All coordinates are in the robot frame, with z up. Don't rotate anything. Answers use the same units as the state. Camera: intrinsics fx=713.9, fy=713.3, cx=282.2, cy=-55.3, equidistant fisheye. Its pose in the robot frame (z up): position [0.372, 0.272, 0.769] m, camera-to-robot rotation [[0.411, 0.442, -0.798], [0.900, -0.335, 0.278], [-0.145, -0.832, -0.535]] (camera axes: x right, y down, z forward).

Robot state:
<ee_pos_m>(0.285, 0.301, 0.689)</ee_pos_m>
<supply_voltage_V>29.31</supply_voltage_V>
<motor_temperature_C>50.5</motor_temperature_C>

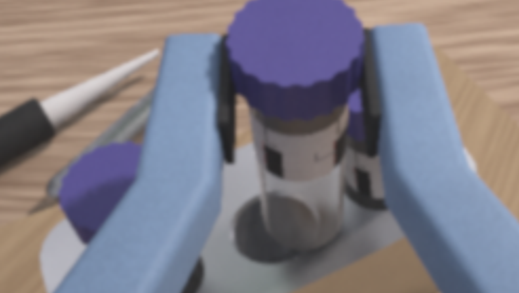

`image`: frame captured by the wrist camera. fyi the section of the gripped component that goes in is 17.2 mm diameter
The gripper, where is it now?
(0.285, 0.301, 0.689)

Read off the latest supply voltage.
29.31 V

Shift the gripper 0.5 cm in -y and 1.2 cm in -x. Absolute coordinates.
(0.273, 0.296, 0.689)

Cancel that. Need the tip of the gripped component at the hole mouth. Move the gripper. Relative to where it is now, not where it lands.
(-0.003, -0.006, -0.002)
